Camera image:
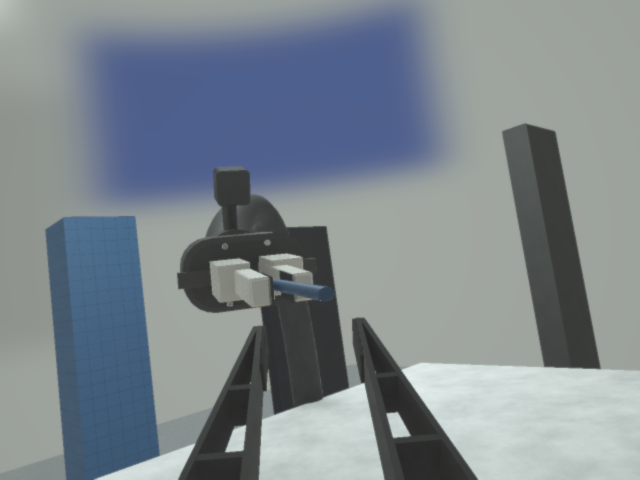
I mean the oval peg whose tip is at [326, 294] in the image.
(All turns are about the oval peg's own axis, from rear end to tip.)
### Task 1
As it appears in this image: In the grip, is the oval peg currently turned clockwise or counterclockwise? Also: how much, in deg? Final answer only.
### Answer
Counterclockwise, 3°
